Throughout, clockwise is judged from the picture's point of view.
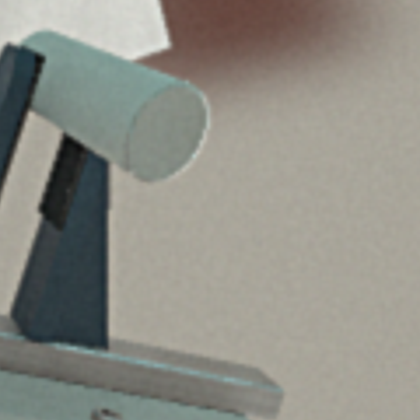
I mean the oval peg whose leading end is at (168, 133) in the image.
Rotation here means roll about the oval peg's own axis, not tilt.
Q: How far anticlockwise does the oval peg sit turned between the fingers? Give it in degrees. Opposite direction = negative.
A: -15
